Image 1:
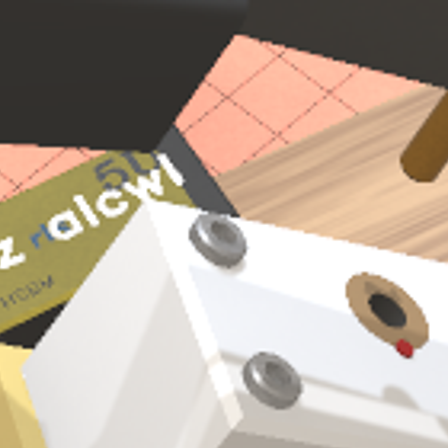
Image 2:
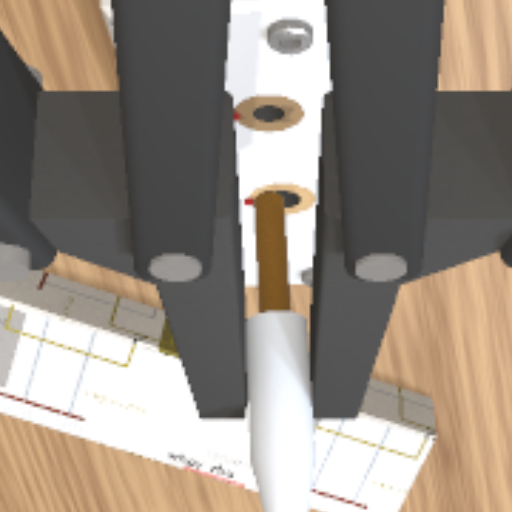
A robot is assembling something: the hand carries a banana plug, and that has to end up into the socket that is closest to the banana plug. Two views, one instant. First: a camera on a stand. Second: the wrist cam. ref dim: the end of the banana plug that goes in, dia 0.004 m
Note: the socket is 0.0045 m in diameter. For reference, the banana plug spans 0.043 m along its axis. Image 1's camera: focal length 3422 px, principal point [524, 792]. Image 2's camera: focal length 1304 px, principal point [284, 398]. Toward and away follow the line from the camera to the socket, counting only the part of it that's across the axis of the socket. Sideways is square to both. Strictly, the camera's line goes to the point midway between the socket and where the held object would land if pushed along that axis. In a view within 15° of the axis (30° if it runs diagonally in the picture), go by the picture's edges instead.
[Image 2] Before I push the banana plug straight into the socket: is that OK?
No. Swing the banana plug's rear end 3° left, pivoting on its leading end. Move the banana plug 8.4 mm farther from the camera. Then push it straight in.
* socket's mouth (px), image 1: [387, 311]
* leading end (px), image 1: [414, 172]
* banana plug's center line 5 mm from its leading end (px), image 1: [441, 133]
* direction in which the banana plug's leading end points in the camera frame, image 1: [-0.53, 0.61, 0.59]
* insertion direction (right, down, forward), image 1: [-0.56, 0.57, 0.60]
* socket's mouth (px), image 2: [268, 113]
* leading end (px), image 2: [268, 195]
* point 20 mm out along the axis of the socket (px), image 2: [268, 243]
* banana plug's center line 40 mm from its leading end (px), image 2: [285, 493]
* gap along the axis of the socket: 17.2 mm
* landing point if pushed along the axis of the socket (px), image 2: [268, 80]
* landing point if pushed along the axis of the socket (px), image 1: [317, 292]
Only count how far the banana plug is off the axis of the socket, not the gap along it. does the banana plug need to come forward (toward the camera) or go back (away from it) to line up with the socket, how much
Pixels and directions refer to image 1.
back, 5.4 mm
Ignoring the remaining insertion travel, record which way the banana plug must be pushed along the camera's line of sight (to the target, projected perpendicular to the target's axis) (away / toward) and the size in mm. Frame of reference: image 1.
Away, 5.4 mm
